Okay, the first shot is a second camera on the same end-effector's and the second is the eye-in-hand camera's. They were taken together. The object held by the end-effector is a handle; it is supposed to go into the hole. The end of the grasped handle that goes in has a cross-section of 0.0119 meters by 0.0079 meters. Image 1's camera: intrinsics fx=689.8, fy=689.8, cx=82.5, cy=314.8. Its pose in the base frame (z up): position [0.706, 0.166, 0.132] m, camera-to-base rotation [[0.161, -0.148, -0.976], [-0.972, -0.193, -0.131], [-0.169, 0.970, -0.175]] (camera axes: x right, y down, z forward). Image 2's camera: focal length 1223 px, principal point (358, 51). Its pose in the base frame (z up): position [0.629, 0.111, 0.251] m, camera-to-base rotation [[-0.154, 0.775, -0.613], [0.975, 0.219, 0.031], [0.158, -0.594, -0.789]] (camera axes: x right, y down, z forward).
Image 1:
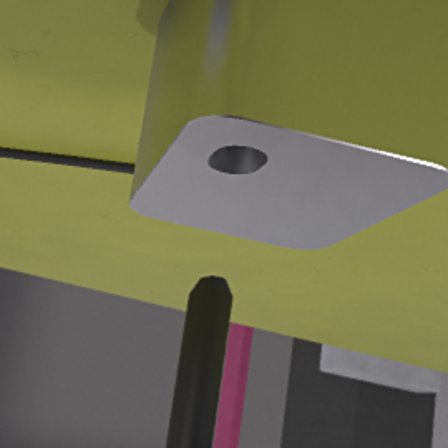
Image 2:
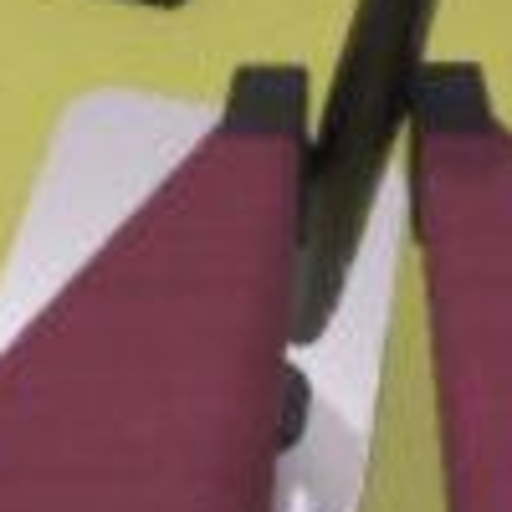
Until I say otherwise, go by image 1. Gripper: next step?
Twist the handle 17.5 degrees counterclockwise, as seen from its back end. Then push it straight in.

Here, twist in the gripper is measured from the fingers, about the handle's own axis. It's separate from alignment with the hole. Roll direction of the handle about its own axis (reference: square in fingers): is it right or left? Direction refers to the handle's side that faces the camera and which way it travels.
right

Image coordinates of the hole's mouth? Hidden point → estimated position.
(237, 160)

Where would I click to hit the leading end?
(213, 279)

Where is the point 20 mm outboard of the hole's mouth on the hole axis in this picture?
(225, 239)

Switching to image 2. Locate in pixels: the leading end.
(301, 320)

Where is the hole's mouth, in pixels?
(269, 404)

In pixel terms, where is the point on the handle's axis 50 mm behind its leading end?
(359, 129)

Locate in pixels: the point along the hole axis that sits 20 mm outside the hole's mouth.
(283, 355)

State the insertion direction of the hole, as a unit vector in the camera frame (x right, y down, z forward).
[-0.16, 0.59, 0.79]

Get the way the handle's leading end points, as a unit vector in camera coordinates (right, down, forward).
[-0.16, 0.59, 0.79]

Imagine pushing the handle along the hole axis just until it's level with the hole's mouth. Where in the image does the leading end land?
(279, 398)

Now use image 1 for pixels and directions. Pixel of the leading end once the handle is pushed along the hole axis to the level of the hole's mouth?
(229, 161)

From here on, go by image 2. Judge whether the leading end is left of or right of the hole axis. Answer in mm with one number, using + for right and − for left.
+1

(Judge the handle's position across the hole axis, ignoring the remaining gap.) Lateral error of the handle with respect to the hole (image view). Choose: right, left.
Right

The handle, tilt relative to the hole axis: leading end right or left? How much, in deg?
left, 0.3 degrees
